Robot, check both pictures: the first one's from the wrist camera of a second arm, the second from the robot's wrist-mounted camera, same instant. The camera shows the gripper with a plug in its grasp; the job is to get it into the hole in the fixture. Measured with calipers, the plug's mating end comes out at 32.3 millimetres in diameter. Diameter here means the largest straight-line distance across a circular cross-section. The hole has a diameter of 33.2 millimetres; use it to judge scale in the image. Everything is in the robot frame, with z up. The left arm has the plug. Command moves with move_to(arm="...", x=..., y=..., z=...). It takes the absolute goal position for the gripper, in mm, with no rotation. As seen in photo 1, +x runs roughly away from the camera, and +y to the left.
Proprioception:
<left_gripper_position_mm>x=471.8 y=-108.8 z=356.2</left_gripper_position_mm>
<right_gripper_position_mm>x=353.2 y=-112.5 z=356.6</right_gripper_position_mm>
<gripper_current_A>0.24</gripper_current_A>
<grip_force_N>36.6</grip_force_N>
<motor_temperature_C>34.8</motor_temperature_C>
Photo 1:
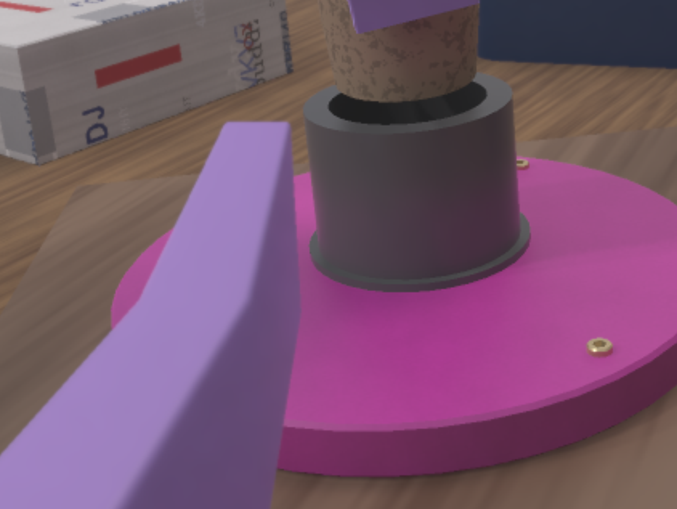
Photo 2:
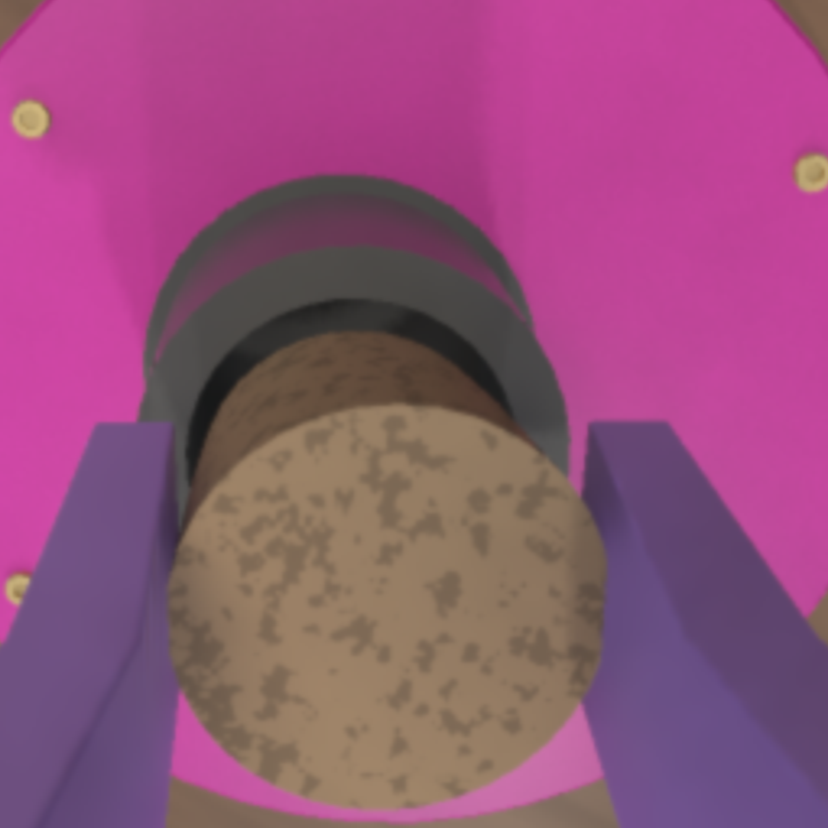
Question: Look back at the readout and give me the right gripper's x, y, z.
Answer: x=353.2 y=-112.5 z=356.6

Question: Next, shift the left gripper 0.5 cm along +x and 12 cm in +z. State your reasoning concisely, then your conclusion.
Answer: Now at x=471.8 y=-108.8 z=356.2
Move by x=5.0 y=0.0 z=120.0
x: 471.8 + 5.0 = 476.8
y: -108.8 + 0.0 = -108.8
z: 356.2 + 120.0 = 476.2
Final answer: move_to(arm="left", x=476.8, y=-108.8, z=476.2)
